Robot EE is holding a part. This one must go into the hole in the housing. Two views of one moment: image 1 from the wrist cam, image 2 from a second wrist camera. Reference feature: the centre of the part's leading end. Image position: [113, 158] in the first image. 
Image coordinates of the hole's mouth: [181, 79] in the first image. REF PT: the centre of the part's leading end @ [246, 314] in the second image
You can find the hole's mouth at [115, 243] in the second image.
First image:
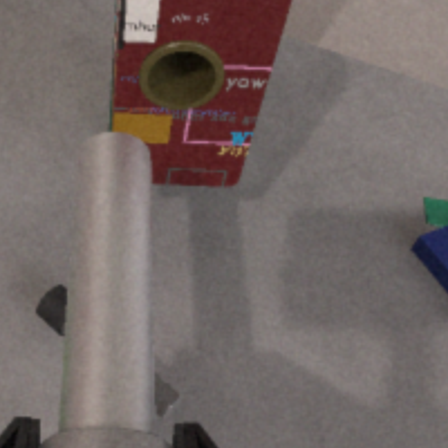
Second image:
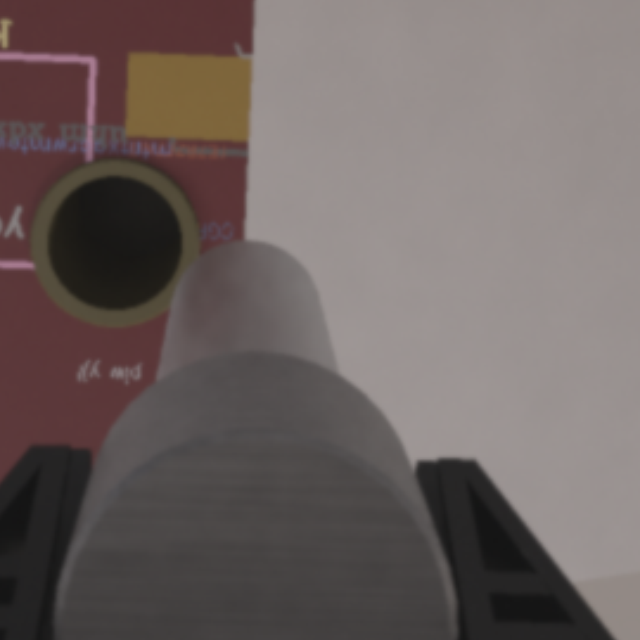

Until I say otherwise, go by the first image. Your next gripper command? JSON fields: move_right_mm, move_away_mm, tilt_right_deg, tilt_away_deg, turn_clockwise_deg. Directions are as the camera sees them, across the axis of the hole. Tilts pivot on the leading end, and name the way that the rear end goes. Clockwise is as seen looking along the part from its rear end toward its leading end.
{"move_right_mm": 17.7, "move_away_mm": 4.2, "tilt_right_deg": 0, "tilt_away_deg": 0, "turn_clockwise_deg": 0}

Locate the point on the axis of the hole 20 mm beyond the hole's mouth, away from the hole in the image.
[184, 130]

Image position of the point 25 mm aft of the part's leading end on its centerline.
[111, 241]

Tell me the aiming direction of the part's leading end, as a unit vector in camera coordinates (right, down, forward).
[0.02, -0.81, 0.59]

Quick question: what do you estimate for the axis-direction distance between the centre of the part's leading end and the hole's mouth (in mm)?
33.0

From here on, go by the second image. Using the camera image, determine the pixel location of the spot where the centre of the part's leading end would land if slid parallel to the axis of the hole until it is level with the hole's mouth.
[244, 265]

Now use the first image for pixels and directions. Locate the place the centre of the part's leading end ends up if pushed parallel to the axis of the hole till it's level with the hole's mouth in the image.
[116, 69]
